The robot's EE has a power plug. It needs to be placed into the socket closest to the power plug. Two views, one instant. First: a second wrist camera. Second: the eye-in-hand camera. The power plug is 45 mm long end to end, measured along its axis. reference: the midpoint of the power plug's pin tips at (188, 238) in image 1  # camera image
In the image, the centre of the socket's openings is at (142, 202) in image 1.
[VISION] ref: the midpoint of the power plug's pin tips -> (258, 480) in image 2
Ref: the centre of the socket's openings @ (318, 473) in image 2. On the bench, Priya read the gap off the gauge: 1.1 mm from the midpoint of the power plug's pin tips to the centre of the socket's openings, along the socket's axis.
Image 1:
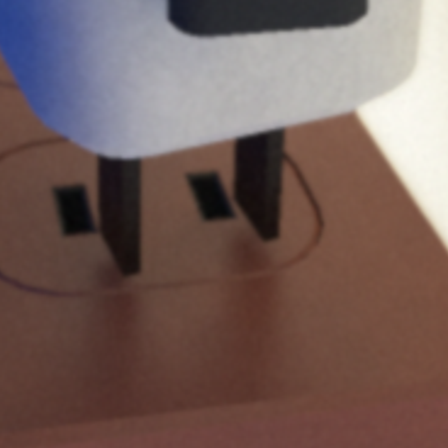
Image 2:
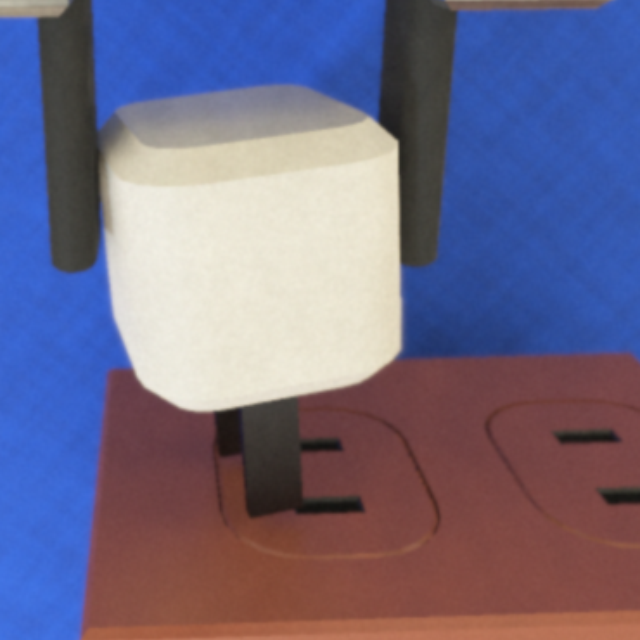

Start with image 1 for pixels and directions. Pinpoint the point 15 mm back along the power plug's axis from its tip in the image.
(191, 88)
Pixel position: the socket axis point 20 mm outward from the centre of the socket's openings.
(139, 3)
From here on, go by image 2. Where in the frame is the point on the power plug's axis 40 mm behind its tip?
(235, 155)
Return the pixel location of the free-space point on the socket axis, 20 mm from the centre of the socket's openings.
(322, 323)
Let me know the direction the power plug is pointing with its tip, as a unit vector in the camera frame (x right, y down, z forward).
[0.09, 0.95, 0.30]
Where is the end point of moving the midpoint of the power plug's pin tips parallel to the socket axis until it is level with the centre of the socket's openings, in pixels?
(258, 488)
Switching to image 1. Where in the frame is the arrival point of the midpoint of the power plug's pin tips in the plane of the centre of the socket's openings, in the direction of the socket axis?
(188, 249)
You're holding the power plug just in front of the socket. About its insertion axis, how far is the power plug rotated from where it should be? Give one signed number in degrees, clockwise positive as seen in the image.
-11°
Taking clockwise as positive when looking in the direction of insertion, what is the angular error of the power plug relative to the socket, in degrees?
-11°
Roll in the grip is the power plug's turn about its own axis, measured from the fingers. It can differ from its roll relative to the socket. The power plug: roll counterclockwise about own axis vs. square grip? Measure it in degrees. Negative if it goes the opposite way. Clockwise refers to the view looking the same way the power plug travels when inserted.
+11
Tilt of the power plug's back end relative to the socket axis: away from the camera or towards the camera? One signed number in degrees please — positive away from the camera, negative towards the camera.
-4
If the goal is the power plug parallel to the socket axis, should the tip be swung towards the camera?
yes
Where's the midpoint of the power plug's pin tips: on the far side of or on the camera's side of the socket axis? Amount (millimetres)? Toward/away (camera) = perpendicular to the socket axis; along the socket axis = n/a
camera's side, 7.1 mm
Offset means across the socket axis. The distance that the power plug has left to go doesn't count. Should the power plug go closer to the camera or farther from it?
Farther
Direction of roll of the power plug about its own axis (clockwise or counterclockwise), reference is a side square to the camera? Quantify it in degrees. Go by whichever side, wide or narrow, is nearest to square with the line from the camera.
counterclockwise, 24°
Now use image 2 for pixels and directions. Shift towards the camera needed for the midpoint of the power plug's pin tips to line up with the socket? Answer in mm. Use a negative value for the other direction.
-3.8
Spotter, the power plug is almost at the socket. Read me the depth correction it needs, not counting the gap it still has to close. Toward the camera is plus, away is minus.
-3.8 mm
